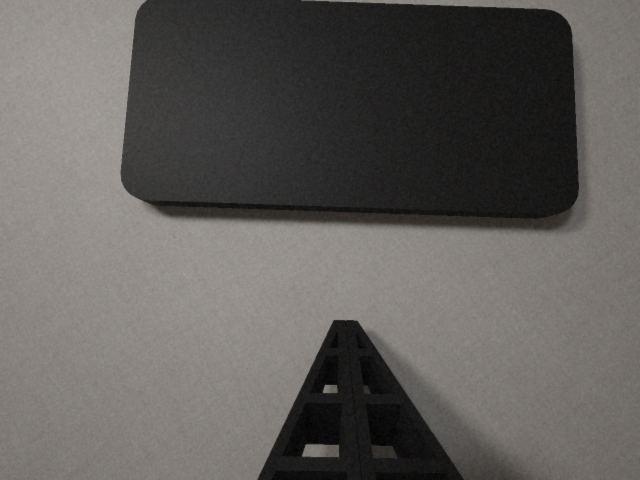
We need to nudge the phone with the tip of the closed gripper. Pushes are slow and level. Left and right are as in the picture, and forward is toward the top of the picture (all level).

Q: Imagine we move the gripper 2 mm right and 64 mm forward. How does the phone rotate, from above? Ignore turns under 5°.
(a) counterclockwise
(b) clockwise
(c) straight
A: c

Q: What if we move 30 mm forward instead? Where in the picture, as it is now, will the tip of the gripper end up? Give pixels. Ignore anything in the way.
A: (344, 246)

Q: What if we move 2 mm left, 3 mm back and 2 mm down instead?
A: (338, 336)
